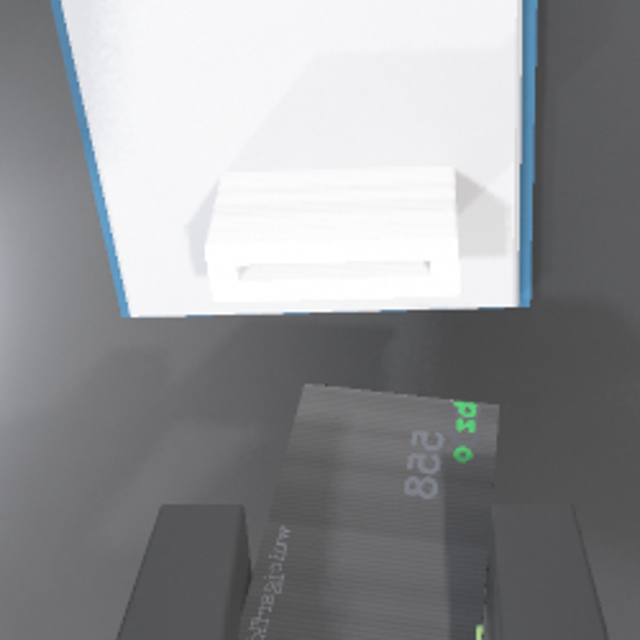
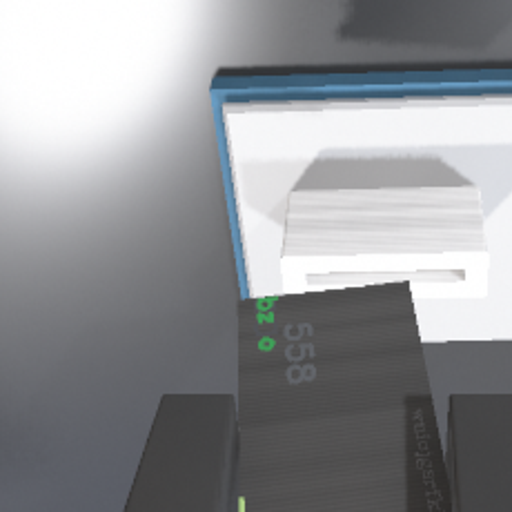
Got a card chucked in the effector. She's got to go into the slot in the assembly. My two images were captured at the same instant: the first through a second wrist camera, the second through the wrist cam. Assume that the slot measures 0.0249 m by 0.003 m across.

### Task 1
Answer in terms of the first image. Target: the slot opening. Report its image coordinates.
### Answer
x=333, y=270
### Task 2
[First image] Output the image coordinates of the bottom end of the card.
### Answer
x=401, y=399
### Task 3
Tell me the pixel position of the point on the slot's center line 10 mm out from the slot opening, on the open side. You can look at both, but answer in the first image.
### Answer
x=328, y=332
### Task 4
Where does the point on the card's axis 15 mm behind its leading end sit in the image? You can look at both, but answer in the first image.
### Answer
x=382, y=509
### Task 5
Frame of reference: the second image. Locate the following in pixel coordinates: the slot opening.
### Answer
x=385, y=277
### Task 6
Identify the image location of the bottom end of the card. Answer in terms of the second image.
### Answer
x=324, y=293
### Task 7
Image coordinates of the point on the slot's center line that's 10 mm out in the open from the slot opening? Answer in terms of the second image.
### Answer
x=385, y=333
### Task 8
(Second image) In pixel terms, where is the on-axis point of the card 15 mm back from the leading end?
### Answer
x=334, y=393
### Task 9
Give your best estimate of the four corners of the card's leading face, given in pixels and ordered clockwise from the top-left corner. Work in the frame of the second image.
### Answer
x=237, y=298, x=409, y=279, x=408, y=289, x=238, y=308
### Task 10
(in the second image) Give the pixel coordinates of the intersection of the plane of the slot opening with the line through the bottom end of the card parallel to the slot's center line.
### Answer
x=328, y=231
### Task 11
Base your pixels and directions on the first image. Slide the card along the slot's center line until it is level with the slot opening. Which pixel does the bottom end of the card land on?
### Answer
x=401, y=326
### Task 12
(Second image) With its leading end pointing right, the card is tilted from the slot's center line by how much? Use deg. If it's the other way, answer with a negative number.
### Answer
-8
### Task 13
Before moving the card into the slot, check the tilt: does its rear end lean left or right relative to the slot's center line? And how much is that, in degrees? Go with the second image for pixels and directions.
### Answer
8 deg right
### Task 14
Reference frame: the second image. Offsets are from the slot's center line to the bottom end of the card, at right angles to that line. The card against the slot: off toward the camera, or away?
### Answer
toward the camera
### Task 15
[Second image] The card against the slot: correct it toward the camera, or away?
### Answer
away
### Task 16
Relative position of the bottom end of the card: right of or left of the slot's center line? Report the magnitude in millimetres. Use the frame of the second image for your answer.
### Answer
8.9 mm left
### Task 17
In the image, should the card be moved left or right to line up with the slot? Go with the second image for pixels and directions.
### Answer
Right
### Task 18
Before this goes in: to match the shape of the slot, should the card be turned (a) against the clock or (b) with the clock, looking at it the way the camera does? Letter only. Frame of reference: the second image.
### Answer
a
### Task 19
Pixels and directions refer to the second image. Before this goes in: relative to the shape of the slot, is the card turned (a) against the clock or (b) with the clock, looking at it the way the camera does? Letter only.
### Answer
b
